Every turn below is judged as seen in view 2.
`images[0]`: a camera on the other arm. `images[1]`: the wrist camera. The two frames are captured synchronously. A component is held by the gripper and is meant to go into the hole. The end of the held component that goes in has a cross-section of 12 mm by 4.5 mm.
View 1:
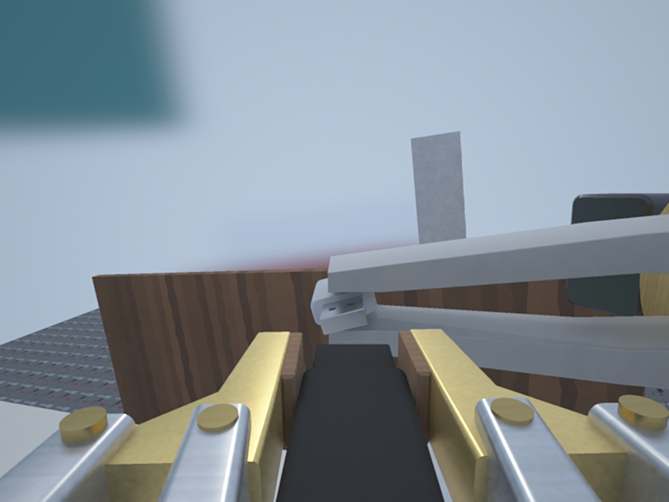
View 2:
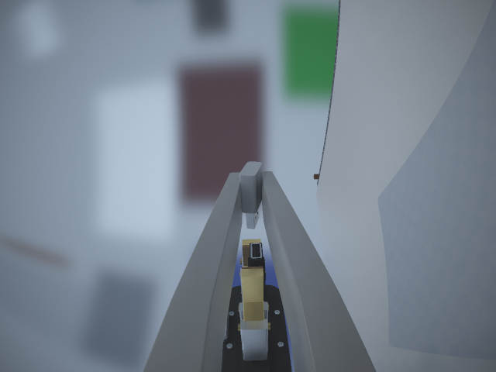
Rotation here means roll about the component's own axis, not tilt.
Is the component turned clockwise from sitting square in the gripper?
Yes
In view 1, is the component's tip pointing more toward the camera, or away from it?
Toward
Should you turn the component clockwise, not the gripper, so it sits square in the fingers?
No
